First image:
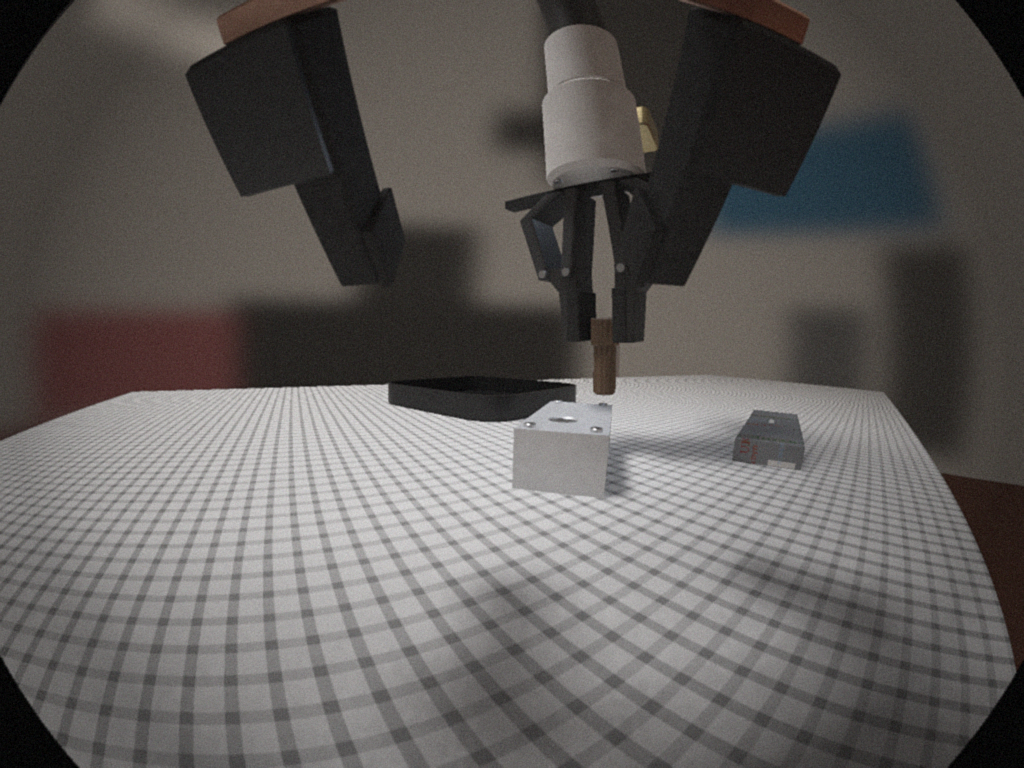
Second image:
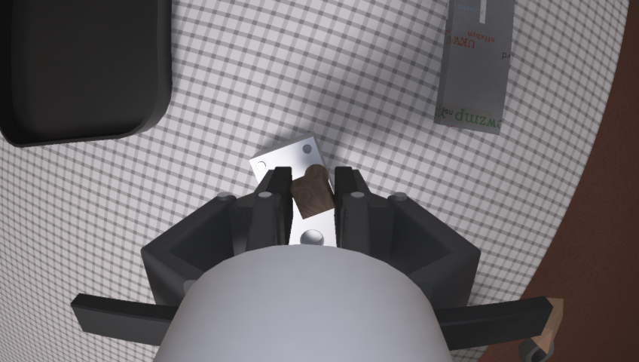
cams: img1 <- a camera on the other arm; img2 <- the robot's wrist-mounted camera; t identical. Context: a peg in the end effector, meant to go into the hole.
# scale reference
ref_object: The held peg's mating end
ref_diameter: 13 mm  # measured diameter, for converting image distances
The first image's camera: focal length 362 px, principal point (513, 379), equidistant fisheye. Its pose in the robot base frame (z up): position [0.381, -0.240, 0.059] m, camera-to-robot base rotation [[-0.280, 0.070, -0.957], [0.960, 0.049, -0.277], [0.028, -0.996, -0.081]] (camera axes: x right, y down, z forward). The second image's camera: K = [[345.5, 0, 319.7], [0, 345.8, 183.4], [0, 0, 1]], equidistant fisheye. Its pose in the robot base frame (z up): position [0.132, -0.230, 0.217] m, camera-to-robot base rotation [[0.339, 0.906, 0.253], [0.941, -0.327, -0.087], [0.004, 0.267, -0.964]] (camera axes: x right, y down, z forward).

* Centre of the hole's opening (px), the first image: (563, 419)
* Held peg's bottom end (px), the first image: (604, 394)
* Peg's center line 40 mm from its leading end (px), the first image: (604, 323)
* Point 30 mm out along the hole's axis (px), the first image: (566, 355)
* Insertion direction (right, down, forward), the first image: [-0.03, 1.00, 0.08]
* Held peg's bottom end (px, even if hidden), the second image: (316, 175)
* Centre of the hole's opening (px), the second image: (312, 240)
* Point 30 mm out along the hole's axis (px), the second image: (310, 264)
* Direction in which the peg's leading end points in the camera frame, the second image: [0.03, -0.26, 0.97]
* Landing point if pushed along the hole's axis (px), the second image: (316, 171)
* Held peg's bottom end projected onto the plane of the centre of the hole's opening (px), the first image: (603, 409)
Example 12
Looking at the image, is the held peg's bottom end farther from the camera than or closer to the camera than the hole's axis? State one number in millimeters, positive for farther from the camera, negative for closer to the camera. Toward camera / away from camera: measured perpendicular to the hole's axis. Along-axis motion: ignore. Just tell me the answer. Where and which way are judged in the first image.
+38
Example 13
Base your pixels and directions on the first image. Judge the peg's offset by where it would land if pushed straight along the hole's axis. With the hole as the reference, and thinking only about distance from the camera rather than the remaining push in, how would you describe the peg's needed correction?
Closer to the camera
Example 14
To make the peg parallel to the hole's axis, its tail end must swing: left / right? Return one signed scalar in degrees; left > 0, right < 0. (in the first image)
-2
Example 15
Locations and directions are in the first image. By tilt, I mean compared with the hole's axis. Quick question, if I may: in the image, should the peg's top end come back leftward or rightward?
It should come back 2° rightward.
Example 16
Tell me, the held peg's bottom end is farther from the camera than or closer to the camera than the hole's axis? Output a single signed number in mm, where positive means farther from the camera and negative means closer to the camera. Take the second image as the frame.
-43
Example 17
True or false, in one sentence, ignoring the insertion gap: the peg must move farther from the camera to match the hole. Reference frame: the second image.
True, it must move farther from the camera.
